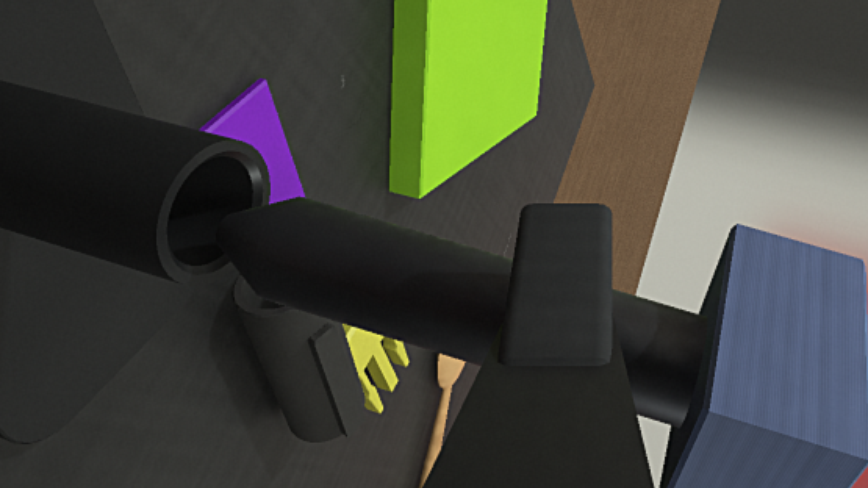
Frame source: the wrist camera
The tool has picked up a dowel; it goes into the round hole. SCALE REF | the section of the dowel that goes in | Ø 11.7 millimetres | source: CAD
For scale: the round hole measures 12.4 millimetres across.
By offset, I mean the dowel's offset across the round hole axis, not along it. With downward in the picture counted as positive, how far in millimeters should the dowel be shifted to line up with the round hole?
-2 mm

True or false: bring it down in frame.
False

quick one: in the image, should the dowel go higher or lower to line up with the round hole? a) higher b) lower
a

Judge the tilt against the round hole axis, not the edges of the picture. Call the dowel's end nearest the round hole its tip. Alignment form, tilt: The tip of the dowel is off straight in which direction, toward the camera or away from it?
The tip is off straight by 10° toward the camera.

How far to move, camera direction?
2 mm toward the camera.

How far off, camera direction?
2 mm too far from the camera.

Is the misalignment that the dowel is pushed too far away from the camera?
Yes
